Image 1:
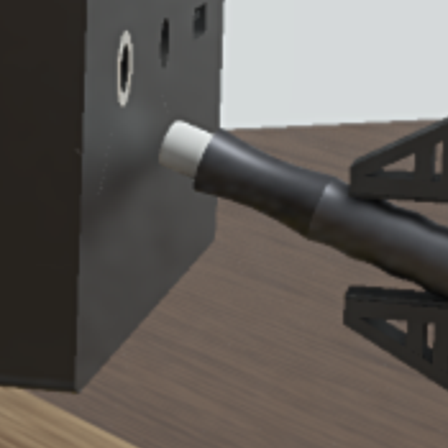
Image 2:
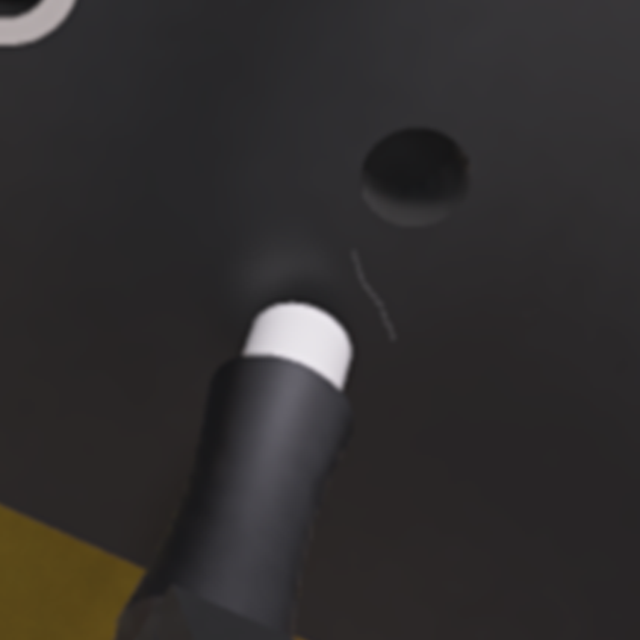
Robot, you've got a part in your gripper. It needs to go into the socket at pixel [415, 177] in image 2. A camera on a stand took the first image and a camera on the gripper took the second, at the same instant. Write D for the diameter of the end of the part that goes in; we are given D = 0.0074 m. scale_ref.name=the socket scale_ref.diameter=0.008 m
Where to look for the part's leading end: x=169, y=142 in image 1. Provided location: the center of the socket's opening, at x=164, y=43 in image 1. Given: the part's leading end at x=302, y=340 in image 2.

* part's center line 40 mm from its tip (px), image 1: x=409, y=246
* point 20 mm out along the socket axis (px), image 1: x=294, y=50
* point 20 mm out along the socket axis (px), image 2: x=461, y=331
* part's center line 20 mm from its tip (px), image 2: x=228, y=568
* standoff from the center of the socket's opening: 1.4 mm
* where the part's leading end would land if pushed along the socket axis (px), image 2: x=301, y=330
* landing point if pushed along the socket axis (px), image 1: x=160, y=141
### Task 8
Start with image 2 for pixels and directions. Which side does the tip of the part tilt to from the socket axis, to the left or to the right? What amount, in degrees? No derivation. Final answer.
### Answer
right, 17.4°
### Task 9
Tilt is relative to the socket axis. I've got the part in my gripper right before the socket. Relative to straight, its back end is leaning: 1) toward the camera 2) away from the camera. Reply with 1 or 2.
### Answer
2
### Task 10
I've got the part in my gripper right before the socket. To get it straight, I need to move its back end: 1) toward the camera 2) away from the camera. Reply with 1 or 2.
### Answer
1
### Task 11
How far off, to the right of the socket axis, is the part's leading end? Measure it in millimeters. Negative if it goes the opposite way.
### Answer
-10.3
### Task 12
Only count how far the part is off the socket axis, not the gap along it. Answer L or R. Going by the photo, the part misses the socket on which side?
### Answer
L
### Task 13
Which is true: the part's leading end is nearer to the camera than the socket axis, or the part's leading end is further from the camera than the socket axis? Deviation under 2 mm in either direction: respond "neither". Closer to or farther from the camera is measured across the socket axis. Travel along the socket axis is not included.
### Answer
further
